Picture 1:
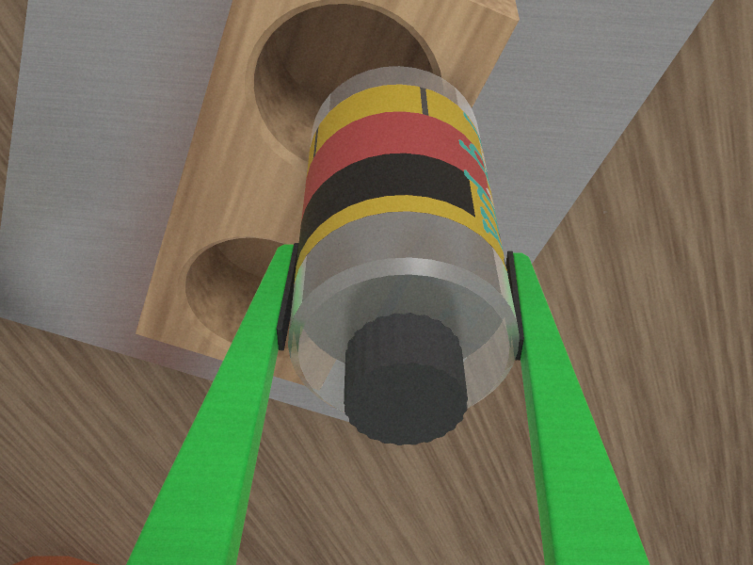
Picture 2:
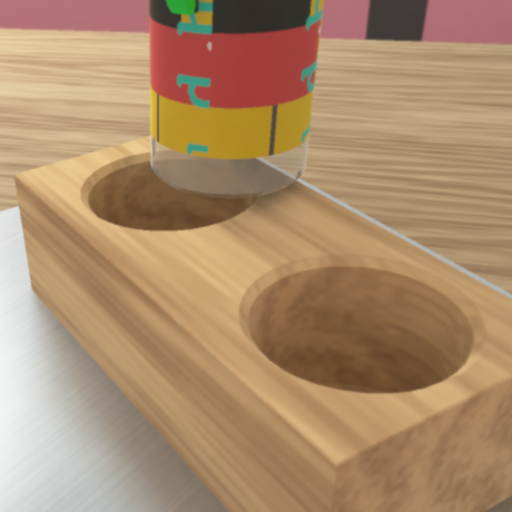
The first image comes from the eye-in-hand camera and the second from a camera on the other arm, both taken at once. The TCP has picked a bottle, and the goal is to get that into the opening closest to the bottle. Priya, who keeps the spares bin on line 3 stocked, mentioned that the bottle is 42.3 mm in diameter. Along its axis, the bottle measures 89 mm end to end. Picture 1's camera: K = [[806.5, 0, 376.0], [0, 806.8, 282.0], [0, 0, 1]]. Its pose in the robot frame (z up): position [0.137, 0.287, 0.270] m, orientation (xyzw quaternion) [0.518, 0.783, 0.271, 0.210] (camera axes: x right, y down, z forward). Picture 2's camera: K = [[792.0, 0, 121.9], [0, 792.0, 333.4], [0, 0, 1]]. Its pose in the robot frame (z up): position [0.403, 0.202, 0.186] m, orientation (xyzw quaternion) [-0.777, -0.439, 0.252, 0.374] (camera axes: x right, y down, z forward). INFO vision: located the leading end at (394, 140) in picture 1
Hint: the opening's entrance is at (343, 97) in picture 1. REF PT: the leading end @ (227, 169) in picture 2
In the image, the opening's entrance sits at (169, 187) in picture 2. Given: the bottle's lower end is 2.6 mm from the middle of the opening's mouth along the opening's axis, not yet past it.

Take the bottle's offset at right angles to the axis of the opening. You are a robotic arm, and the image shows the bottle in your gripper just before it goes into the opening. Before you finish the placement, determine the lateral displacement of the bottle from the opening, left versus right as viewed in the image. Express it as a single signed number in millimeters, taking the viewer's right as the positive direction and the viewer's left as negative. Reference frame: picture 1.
+14.0 mm
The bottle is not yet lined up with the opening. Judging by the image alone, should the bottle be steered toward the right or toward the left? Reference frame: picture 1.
Toward the left
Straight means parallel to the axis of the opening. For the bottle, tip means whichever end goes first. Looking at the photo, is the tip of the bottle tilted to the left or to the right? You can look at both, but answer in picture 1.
To the left.
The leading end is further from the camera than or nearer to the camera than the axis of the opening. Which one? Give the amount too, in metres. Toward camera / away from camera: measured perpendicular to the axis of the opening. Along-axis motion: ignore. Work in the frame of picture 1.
0.0090 m further
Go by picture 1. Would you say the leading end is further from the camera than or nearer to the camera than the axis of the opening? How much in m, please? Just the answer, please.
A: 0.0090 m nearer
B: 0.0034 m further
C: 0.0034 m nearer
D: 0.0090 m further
D
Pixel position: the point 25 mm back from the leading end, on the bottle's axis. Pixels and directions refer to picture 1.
(397, 195)
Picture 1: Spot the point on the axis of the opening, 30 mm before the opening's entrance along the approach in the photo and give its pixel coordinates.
(333, 160)
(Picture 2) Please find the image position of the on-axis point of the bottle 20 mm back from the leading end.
(230, 97)
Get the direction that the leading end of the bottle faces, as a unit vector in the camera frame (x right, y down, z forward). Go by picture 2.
[0.03, 0.83, 0.56]
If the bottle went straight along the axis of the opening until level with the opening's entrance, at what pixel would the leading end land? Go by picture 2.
(227, 178)
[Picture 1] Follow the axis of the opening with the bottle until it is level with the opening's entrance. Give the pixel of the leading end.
(395, 135)
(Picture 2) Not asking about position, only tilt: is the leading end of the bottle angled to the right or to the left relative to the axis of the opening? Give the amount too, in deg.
2° left
